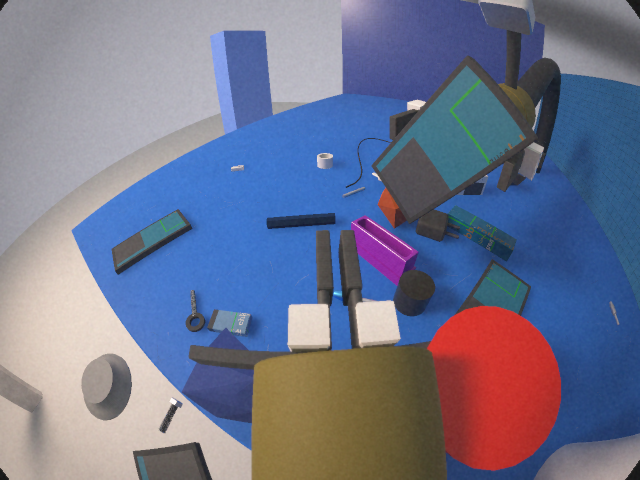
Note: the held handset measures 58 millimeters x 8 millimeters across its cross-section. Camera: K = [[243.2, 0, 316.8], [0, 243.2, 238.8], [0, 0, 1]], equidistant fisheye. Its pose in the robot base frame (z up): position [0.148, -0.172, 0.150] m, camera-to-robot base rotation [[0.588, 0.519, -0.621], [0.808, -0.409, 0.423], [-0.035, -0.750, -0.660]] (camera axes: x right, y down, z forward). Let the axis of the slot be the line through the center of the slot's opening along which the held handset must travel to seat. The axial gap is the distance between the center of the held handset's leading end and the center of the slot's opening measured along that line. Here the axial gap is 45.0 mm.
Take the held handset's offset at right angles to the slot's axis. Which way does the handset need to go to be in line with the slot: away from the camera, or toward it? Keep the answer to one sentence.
It needs to go toward the camera.
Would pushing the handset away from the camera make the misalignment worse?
Yes
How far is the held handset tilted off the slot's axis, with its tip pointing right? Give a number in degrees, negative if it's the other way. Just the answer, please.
-28
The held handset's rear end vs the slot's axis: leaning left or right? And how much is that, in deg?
Right, 28°
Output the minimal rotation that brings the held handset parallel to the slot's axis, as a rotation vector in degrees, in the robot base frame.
[0, -35, 0]
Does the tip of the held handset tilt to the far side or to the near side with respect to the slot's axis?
Far side
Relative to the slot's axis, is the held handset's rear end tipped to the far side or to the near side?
Near side
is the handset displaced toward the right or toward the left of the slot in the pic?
toward the right
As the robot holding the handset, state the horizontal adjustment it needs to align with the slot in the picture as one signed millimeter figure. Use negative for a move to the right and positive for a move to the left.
+1.5 mm
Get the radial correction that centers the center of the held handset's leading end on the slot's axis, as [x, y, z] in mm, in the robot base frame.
[0.2, -2.9, 0.0]
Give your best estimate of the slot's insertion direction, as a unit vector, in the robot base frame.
[0.00, 0.00, -1.00]
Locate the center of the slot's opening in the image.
(383, 235)
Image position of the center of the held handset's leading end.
(392, 192)
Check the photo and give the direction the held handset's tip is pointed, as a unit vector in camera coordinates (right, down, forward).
[-0.30, 0.32, 0.90]
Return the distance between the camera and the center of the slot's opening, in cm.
22.8 cm
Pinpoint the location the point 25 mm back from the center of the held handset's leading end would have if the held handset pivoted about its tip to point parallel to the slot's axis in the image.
(397, 165)
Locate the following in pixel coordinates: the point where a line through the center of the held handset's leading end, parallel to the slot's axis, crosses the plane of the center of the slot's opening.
(385, 234)
